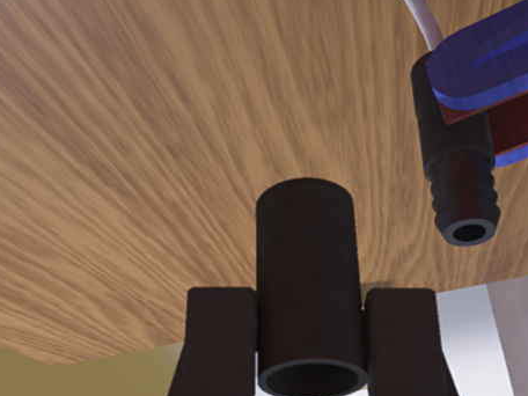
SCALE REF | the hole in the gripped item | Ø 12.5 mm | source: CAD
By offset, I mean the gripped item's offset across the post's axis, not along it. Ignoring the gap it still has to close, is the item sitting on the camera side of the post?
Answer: Yes
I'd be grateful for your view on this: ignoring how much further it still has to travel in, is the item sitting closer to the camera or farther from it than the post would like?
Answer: closer
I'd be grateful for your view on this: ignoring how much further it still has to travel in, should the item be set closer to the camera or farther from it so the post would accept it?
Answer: farther
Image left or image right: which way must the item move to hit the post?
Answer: Image right
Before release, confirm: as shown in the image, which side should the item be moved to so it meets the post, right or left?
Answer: Right
